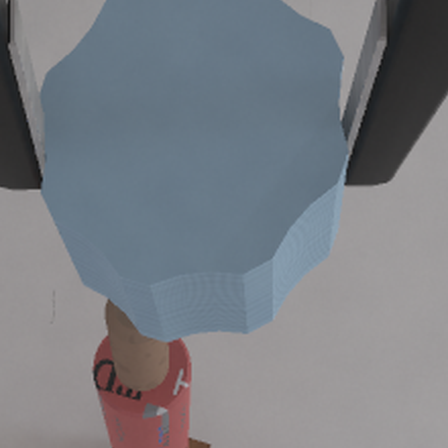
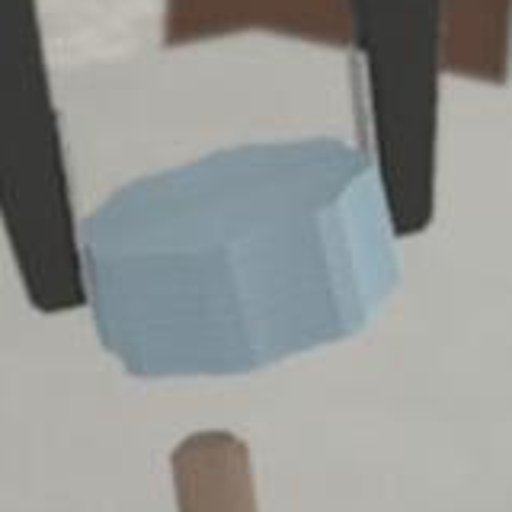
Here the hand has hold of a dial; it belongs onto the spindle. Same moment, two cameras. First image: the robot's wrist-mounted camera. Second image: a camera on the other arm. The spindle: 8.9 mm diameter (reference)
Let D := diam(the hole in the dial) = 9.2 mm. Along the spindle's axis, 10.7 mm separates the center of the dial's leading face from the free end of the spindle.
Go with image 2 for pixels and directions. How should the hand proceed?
Tilt the dial's tail end 7° right, pivoting on its leading end. Move the dial 7 mm left and 9 mm toward the camera. Then push it straight on.
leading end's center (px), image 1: (200, 207)
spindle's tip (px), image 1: (135, 307)
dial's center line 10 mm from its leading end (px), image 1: (192, 153)
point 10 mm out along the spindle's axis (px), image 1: (131, 269)
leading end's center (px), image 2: (251, 313)
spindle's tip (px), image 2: (207, 440)
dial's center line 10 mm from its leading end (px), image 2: (229, 232)
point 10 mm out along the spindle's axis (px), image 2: (194, 356)
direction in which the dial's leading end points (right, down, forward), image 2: [0.27, 0.89, 0.37]
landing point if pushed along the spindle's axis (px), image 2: (263, 402)
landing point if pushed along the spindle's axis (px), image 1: (198, 254)
